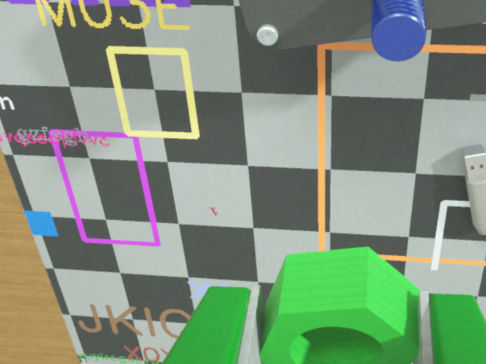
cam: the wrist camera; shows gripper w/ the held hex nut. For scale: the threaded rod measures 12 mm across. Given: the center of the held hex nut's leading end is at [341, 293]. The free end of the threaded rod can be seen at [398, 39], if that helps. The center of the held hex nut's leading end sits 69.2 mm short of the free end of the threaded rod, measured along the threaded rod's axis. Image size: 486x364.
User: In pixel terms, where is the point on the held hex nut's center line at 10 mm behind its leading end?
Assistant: [337, 353]
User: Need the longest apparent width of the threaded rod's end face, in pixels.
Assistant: 55
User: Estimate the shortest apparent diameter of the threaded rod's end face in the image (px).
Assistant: 47
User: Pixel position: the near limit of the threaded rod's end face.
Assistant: [399, 14]
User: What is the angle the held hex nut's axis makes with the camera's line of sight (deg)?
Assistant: 52
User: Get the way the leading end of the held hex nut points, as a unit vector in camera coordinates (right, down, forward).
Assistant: [0.10, -0.70, 0.70]
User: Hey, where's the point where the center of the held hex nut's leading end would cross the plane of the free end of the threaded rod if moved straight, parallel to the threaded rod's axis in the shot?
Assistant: [356, 39]
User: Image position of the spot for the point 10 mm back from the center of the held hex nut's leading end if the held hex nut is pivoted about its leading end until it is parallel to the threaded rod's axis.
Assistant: [337, 353]
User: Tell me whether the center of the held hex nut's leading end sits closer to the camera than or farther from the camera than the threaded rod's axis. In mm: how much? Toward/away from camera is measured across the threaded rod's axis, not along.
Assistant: 0.1 mm farther
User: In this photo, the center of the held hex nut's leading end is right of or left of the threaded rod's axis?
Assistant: left
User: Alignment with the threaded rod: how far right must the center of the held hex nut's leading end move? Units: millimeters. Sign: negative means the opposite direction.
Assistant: 9.0
